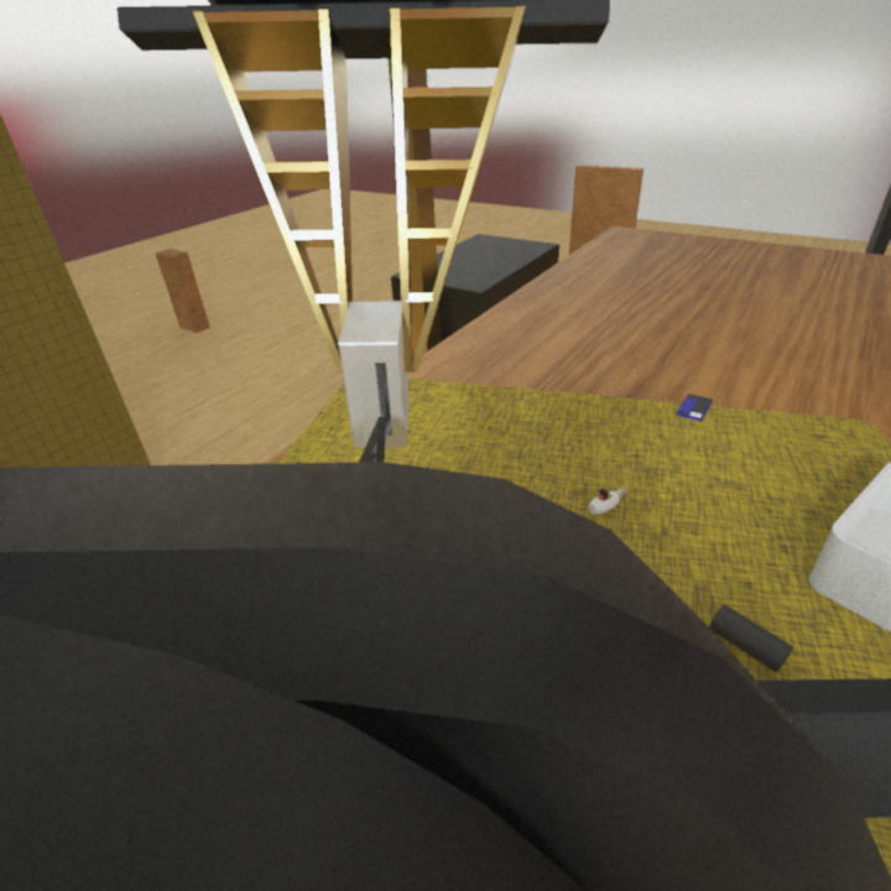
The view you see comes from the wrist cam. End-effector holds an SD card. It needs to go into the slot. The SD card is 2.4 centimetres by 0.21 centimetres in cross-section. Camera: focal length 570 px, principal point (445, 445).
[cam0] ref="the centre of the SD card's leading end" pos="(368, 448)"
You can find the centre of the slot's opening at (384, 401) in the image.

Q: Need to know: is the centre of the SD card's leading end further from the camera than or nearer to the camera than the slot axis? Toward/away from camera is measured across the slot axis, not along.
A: Further
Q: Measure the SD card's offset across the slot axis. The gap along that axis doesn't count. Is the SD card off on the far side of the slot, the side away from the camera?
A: Yes
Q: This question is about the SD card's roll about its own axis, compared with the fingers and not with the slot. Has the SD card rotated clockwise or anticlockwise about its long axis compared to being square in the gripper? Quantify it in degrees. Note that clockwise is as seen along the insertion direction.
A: 24° clockwise
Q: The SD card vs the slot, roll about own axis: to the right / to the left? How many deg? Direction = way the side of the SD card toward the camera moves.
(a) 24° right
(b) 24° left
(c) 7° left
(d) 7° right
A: a
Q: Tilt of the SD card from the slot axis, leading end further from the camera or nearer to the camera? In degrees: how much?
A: 1° nearer
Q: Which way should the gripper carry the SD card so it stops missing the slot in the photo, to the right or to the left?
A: It should carry it to the right.
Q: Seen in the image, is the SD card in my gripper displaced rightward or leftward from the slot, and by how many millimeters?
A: Leftward, 2.5 mm
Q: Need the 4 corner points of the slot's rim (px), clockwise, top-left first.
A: (374, 362), (385, 362), (392, 435), (382, 435)
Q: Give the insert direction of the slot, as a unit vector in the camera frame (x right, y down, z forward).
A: [-0.01, -0.64, 0.77]
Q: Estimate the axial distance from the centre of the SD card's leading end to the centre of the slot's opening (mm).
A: 10.4
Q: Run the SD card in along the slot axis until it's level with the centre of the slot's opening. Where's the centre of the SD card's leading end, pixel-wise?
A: (371, 425)
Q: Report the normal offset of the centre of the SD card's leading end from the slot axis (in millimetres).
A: 9.6
